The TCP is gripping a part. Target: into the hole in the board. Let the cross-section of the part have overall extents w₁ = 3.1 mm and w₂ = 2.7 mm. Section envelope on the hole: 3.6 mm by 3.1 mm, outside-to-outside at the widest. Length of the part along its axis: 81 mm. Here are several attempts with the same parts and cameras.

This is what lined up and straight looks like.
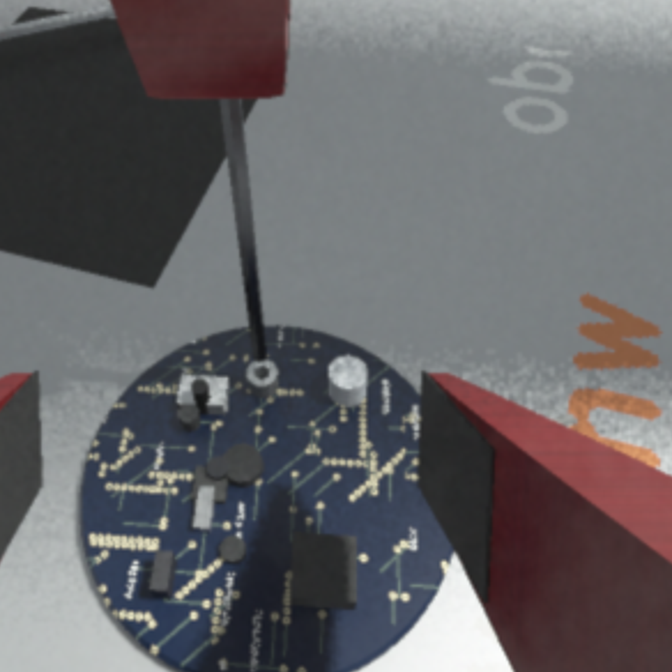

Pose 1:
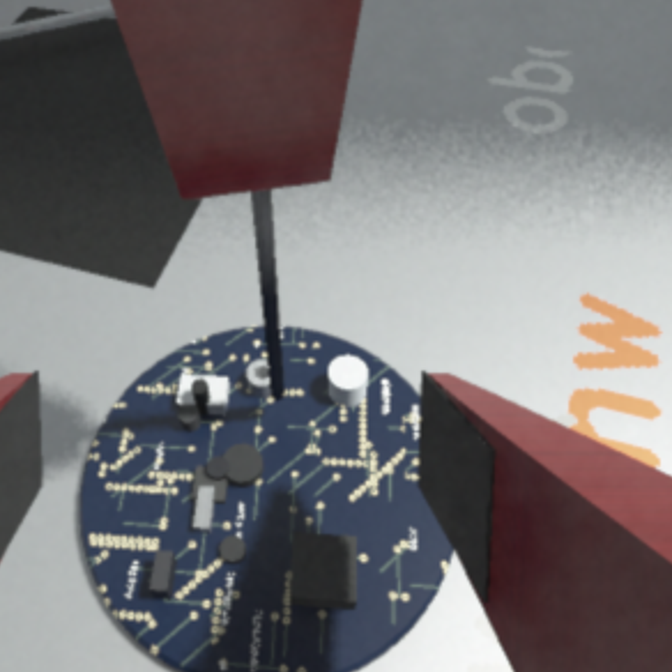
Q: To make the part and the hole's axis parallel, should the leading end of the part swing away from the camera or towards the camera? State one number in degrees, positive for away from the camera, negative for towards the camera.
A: -6
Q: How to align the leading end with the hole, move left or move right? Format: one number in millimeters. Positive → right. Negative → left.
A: -3
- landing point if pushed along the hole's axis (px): (278, 401)

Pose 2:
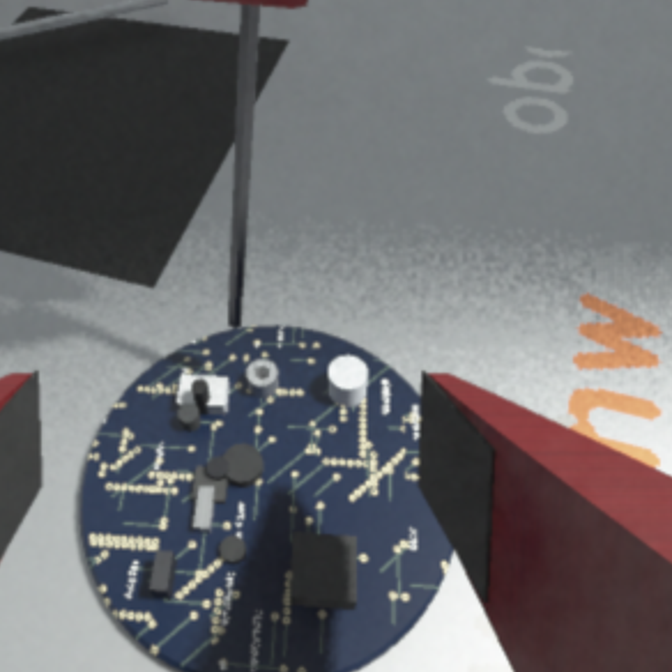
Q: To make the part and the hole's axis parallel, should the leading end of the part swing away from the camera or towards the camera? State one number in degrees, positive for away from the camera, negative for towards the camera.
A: 8
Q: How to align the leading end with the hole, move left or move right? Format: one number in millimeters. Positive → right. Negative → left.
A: 4
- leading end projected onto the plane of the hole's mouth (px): (239, 356)

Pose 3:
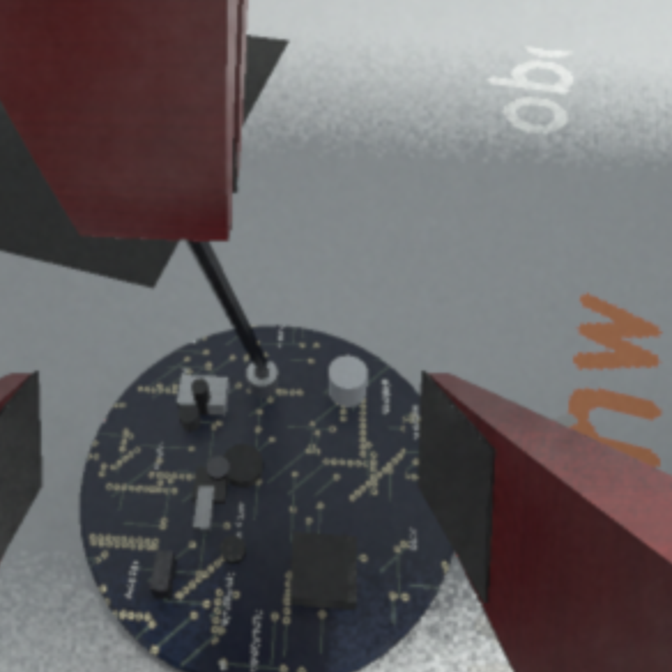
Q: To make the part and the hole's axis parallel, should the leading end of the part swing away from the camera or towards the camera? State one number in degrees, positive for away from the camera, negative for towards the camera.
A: -14
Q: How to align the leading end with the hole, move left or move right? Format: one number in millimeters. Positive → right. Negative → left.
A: 0
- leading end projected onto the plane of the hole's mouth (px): (262, 372)

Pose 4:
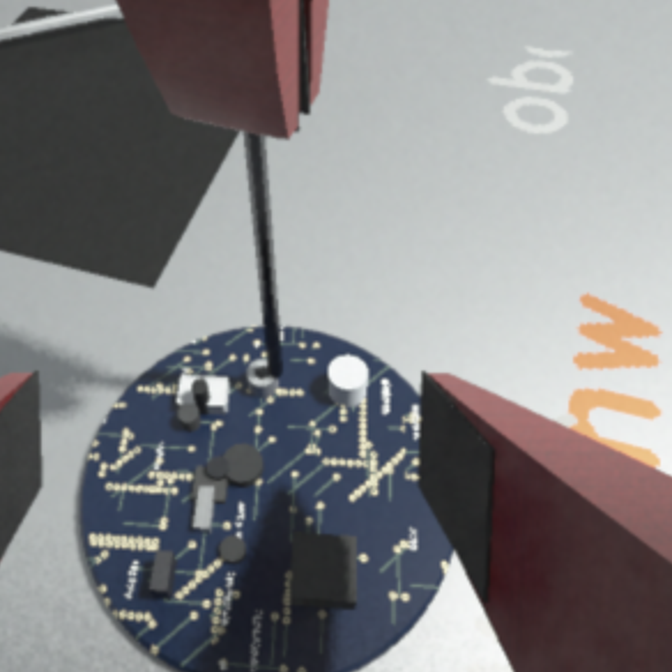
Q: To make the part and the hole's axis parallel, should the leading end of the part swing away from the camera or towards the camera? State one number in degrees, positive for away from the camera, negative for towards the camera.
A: 0
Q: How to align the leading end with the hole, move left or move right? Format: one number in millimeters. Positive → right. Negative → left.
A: -3
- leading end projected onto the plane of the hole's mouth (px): (275, 373)

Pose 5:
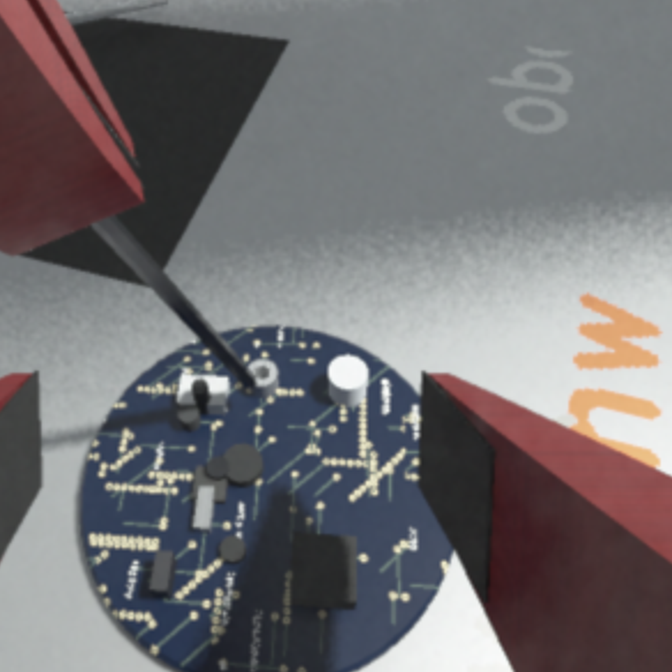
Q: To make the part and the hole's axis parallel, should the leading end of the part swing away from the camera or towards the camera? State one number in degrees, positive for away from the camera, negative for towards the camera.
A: -10
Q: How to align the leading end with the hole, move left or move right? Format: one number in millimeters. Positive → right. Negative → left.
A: 2
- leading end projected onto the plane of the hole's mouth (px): (252, 394)

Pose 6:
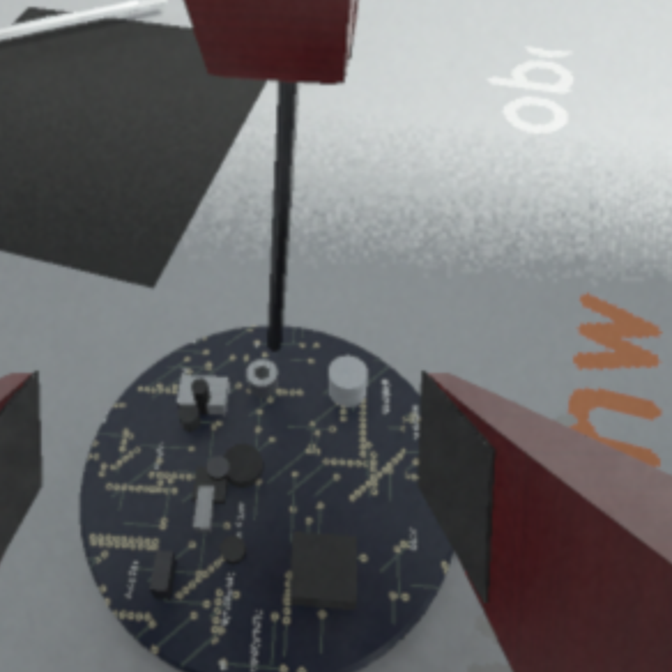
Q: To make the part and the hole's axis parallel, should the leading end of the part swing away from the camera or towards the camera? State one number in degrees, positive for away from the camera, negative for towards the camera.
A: -1
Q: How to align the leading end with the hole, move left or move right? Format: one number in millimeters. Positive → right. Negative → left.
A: -3
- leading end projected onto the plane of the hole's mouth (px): (276, 365)

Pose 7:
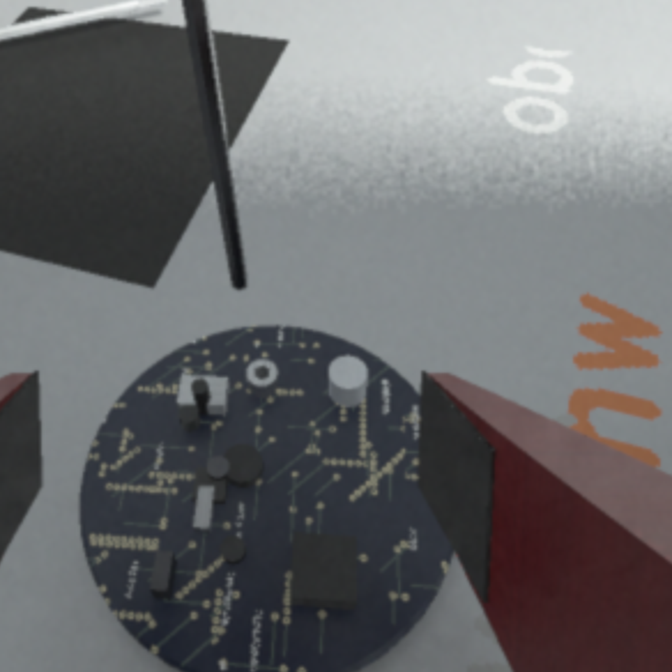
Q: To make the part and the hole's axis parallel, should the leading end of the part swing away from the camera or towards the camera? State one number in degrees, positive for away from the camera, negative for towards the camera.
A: -4
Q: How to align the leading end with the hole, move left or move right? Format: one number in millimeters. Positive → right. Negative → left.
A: 2
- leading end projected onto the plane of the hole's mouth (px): (251, 369)
